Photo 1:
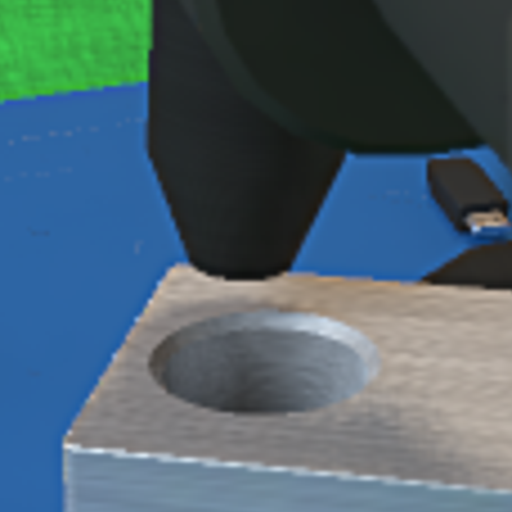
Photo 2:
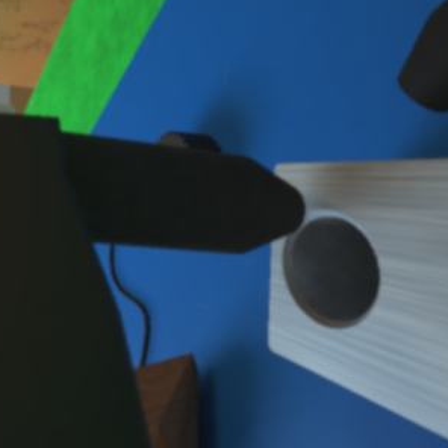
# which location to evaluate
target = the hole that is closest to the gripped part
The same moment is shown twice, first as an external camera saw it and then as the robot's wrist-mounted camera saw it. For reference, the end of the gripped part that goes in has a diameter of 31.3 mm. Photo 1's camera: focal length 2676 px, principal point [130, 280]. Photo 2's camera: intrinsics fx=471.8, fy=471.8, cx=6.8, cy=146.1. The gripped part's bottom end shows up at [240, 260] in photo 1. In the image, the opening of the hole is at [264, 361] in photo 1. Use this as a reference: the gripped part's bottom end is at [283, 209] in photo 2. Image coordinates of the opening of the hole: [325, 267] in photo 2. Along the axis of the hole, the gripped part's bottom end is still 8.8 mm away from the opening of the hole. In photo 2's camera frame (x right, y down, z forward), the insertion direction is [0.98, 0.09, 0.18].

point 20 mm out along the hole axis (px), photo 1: [262, 241]
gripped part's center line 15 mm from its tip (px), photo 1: [244, 171]
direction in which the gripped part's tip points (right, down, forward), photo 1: [-0.03, 0.91, 0.40]
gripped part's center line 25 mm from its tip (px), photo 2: [217, 202]
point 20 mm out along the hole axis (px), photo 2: [268, 264]
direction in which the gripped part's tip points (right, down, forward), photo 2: [0.96, 0.12, 0.23]
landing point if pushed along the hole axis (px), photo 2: [307, 211]
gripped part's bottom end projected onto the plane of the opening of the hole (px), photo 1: [241, 311]
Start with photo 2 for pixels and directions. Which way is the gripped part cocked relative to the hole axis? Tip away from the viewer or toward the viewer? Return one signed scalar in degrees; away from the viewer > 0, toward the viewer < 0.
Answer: 4
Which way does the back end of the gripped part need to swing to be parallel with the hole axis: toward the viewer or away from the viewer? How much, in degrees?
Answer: 4 degrees away
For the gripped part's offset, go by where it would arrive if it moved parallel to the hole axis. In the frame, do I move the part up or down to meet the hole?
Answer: down
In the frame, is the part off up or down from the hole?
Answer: up
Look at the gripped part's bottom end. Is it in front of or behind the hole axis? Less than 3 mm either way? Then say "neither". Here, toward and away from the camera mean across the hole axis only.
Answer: behind
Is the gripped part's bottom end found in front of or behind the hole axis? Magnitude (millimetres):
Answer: 6.3 mm behind
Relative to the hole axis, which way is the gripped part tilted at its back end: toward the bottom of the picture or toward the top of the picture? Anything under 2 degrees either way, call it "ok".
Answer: ok
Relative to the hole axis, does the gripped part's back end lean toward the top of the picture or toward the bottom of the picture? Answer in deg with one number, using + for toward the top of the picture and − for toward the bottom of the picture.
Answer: 1
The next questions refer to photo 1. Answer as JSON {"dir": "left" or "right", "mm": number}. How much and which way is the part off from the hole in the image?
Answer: {"dir": "left", "mm": 3.5}
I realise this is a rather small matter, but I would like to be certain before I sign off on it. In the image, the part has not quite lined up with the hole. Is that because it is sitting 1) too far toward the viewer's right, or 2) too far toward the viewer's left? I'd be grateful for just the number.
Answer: 2
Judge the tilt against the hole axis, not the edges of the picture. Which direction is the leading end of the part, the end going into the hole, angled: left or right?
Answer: left
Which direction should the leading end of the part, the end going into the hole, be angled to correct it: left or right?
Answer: right
